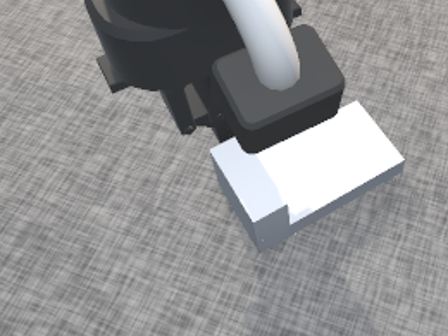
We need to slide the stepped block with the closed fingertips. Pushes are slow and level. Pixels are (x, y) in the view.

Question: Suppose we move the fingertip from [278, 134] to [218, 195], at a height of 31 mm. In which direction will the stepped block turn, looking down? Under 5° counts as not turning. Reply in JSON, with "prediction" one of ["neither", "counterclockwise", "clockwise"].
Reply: {"prediction": "counterclockwise"}
